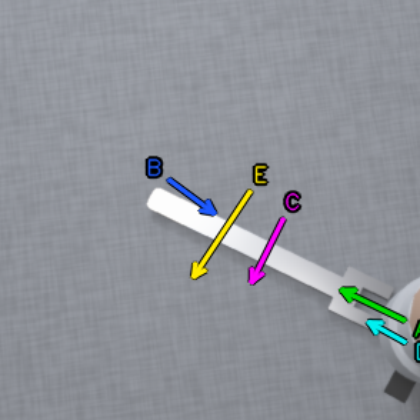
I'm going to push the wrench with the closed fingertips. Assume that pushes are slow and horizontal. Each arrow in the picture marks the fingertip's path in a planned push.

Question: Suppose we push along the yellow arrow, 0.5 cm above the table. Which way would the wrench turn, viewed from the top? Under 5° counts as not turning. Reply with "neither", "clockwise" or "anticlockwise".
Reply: anticlockwise
